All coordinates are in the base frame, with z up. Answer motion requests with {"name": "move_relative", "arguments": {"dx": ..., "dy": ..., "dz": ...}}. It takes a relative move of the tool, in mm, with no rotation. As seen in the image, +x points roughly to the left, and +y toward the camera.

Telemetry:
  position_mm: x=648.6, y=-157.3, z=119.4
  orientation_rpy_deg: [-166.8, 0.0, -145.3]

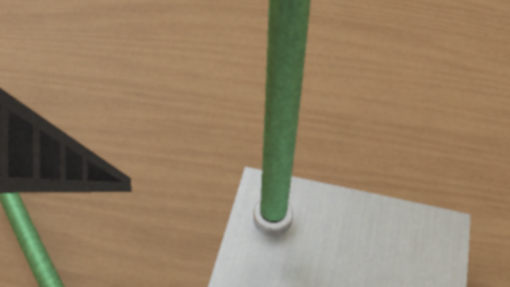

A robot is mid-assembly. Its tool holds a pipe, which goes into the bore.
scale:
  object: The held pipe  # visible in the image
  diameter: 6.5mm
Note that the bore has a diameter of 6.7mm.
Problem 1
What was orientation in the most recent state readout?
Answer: [-166.8, 0.0, -145.3]

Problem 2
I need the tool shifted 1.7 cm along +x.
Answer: {"name": "move_relative", "arguments": {"dx": 17.0, "dy": 0.0, "dz": 0.0}}

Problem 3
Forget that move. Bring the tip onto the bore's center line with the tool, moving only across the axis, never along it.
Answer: {"name": "move_relative", "arguments": {"dx": -0.5, "dy": -4.4, "dz": 0.0}}
